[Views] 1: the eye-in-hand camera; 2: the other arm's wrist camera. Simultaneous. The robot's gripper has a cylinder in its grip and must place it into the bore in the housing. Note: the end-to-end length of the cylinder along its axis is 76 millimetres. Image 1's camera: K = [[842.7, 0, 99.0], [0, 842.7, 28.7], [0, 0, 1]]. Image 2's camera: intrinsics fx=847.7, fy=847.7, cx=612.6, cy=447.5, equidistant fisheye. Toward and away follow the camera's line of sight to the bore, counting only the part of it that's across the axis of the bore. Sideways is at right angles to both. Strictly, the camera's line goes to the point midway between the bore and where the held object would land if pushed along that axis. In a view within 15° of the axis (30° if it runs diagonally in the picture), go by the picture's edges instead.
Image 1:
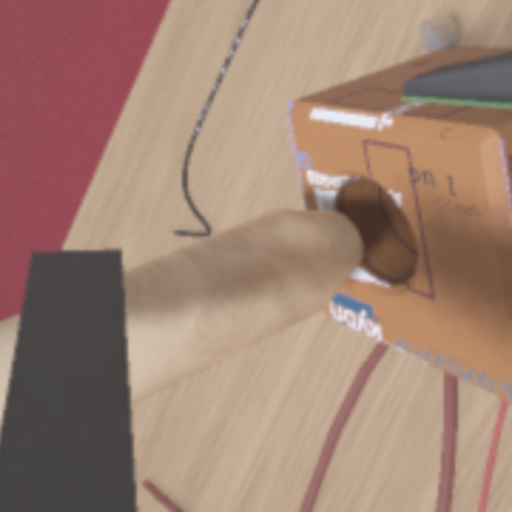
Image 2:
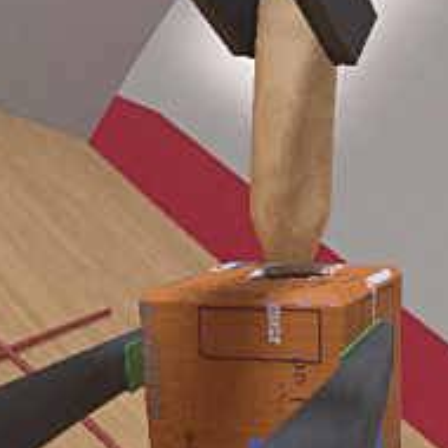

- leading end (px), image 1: [341, 239]
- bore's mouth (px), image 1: [367, 233]
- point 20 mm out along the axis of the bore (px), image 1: [275, 275]
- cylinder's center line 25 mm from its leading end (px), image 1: [226, 291]
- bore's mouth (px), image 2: [289, 271]
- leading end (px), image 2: [290, 262]
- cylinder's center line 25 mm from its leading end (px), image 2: [292, 148]
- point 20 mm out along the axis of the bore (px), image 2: [290, 178]
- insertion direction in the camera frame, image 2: [-0.07, 0.94, 0.32]
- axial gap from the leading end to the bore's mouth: 1 mm
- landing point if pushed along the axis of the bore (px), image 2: [290, 268]
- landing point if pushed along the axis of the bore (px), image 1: [347, 236]
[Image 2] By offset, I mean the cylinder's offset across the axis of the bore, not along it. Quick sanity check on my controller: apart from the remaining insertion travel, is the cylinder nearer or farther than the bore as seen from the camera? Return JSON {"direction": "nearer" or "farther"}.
{"direction": "farther"}
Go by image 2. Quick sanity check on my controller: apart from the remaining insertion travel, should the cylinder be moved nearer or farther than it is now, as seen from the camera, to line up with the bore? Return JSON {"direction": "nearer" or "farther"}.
{"direction": "nearer"}
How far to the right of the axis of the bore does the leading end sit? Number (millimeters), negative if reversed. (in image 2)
0
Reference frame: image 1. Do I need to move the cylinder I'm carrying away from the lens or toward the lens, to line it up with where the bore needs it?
I need to move it toward the lens.
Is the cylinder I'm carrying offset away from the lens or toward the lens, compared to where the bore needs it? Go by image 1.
It's offset away from the lens.
